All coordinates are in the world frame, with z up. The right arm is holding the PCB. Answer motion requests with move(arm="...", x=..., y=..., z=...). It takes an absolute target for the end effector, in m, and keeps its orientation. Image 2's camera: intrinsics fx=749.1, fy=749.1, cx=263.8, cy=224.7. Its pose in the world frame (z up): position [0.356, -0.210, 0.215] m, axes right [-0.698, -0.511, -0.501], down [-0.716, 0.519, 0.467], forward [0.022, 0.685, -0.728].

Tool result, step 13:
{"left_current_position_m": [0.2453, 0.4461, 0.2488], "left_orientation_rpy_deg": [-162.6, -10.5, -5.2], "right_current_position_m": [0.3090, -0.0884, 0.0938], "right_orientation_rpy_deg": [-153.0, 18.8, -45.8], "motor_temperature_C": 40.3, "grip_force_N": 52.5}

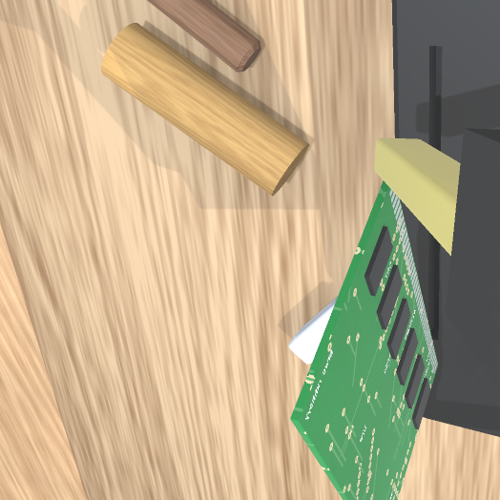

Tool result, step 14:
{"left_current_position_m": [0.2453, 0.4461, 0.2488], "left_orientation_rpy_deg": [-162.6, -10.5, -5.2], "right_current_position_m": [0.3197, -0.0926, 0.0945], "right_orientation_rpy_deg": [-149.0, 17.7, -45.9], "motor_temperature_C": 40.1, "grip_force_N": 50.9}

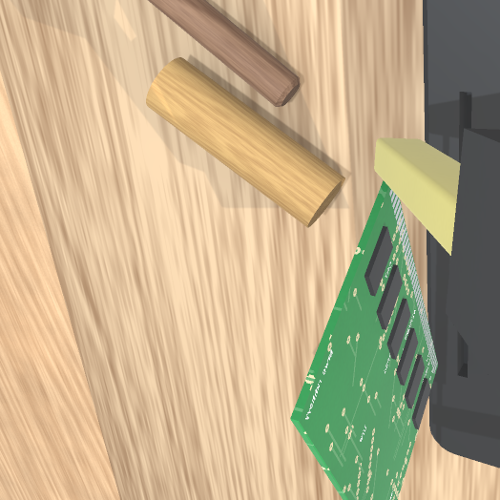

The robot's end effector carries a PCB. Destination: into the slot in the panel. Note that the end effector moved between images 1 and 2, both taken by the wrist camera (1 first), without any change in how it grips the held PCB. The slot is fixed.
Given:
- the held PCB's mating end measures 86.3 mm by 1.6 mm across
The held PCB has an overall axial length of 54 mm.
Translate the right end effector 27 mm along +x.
move(arm="right", x=0.3467, y=-0.0926, z=0.0945)
